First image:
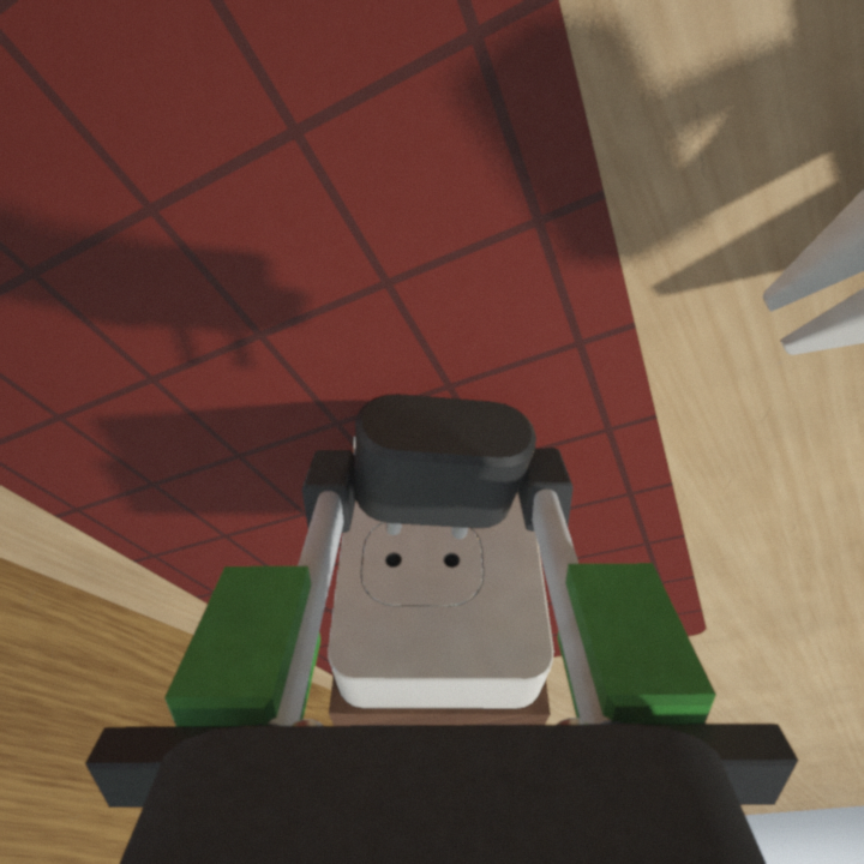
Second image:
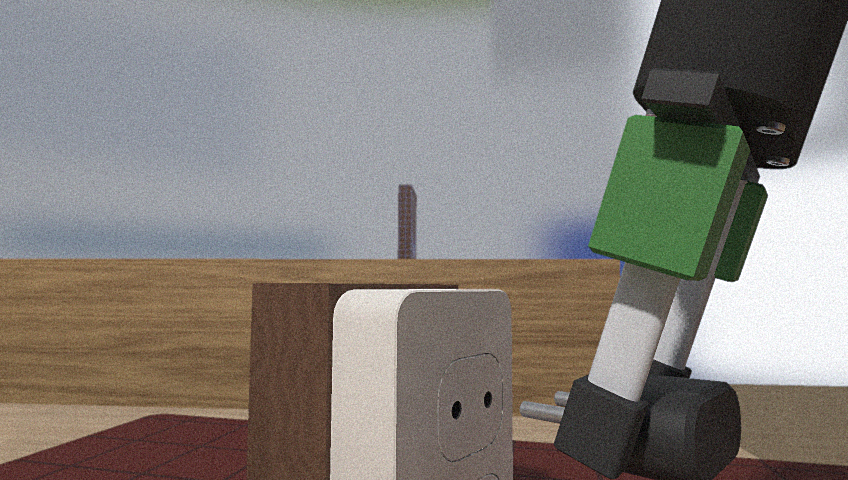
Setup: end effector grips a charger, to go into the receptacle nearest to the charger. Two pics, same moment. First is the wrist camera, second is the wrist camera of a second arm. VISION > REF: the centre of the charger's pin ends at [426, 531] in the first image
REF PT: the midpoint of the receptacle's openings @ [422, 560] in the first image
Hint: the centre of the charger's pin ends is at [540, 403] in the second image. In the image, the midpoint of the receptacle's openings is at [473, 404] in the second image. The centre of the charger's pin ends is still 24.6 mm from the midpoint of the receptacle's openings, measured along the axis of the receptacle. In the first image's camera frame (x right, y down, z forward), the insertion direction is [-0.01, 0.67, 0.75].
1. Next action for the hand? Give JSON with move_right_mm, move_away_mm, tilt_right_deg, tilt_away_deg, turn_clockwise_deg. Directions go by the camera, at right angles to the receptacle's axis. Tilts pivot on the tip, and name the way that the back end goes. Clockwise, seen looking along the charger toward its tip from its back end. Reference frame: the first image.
{"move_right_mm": -1.1, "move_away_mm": 4.3, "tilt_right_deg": -6, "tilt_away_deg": 2, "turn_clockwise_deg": 0}
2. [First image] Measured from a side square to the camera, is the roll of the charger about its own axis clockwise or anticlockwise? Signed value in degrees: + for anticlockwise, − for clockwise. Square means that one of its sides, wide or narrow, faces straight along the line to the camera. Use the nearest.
9
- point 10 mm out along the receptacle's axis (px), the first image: [422, 544]
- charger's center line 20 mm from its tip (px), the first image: [433, 492]
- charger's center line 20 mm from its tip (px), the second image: [606, 413]
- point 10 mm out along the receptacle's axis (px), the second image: [499, 409]
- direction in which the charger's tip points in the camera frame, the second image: [-0.71, 0.08, 0.70]
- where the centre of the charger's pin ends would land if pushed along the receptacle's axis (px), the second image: [471, 391]
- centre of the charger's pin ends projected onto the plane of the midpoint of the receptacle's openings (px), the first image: [426, 572]
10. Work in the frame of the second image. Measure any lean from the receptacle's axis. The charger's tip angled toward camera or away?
away
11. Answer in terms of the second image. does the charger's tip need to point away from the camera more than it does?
no
